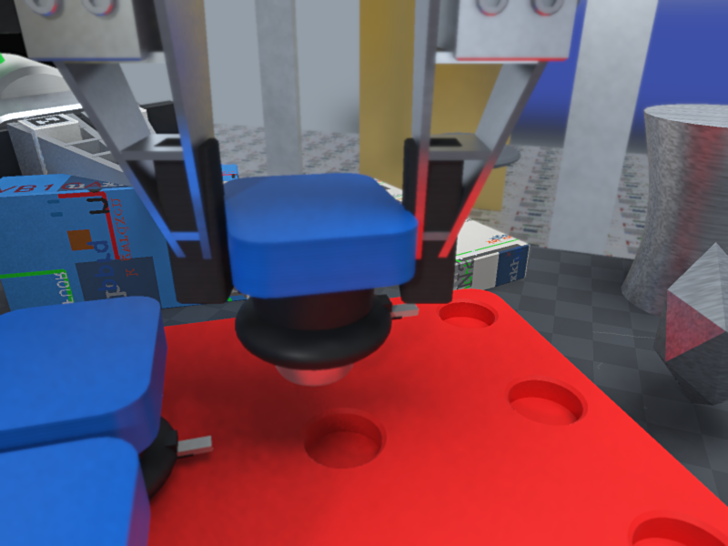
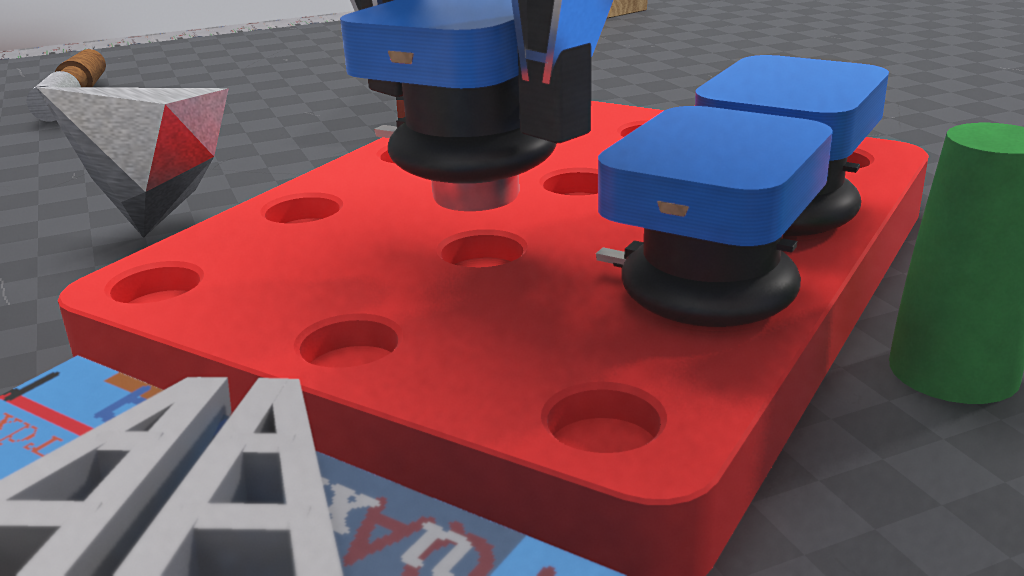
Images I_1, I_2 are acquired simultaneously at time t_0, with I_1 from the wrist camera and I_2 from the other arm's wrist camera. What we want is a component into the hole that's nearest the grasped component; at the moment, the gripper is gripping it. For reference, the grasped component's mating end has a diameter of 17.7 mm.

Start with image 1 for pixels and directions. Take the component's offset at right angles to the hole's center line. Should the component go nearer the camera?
Yes
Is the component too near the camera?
No
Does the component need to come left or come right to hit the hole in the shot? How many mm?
Right, 5.8 mm
